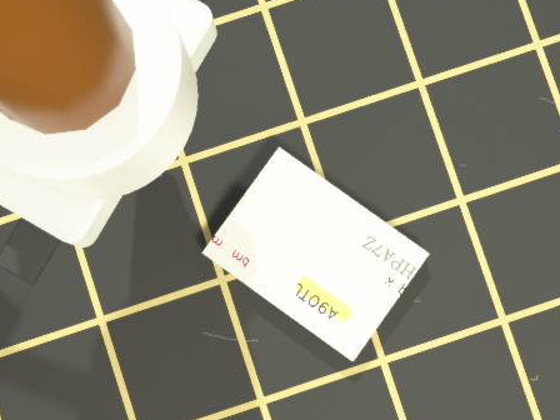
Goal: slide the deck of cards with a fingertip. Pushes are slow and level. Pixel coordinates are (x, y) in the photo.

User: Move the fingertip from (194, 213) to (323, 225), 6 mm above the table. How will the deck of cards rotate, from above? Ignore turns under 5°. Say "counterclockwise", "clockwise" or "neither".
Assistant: clockwise
